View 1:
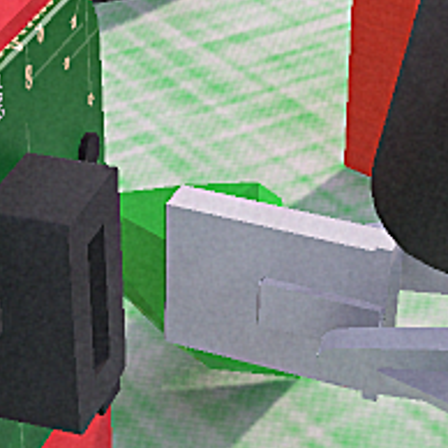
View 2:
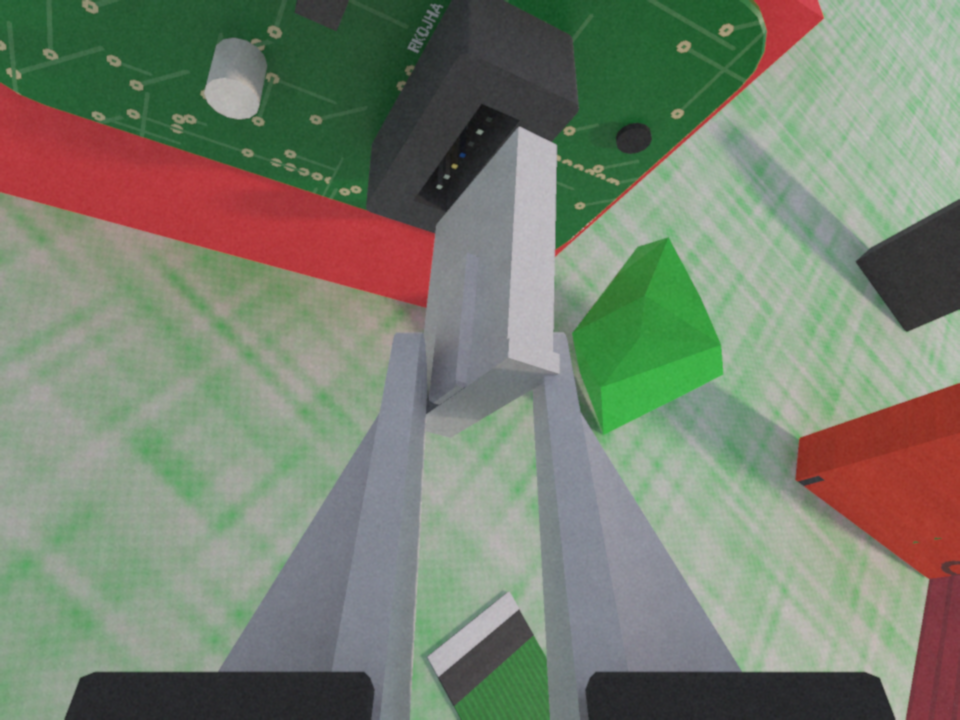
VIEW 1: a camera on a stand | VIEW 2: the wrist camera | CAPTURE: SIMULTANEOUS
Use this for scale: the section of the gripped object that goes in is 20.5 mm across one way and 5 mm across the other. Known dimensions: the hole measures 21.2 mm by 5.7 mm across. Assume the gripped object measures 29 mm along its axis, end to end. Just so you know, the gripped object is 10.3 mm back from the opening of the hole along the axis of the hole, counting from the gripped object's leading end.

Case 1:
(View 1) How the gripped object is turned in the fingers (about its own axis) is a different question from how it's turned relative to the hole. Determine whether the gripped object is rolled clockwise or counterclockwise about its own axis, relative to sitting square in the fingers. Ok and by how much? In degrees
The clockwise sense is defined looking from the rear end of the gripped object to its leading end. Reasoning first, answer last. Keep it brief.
Across its leading end, its midline runs from (170, 330) to (172, 193)
Square in the fingers, that would run from (185, 302) to (156, 222)
So it's rolled about 29° clockwise
So: 29° clockwise
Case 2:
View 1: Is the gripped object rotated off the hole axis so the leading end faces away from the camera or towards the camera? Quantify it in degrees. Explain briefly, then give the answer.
If it were straight, the gripped object would be seen about 73° from end-on
It's seen about 71° from end-on
Its rear end leans 73 - 71 = 2° towards the camera, so its leading end points away from the camera
So: 2° away
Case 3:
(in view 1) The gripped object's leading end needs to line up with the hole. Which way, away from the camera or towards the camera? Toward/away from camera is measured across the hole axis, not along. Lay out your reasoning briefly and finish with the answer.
View 1: leading end at (171, 264), hole at (99, 303)
View 2: leading end at (491, 186), hole at (462, 163)
Let g be the gap along the axis, d the offset away from view 1's camera, and s the offset downward in view 1
s ≈ -6.6 mm
In view 1 it looks 8.1 mm out along the axis: 0.94 g + 0.33 d + 0.01 s = 8.1
In view 2 it looks 3.6 mm across the axis (right is positive): 0.47 d - 0.89 s = 3.6
Solving: g = 10.4 mm, d = -4.8 mm
So: Away
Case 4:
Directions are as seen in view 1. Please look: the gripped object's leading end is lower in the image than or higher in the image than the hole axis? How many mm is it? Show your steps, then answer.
Leading end at (171, 264), hole at (99, 303)
Gap along the axis ≈ 10.3 mm
Pushed straight in, it lands at (96, 250)
Its miss has a component of 51.1 px up in the image
Scale that way ≈ 7.73 px/mm
Offset = 51.1 / 7.73 = 6.6 mm
So: 6.6 mm higher
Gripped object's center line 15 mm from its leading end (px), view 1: (283, 290)
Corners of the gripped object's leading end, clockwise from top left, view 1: (180, 184), (178, 320), (163, 340), (164, 203)
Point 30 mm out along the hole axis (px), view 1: (320, 344)
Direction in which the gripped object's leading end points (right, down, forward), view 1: [-0.91, -0.24, 0.34]
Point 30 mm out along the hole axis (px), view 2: (459, 356)
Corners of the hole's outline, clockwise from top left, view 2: (481, 103), (520, 120), (446, 212), (413, 200)
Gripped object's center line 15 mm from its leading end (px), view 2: (483, 289)
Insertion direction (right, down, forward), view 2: [0.00, -0.90, 0.44]
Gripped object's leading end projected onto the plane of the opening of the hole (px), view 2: (490, 124)
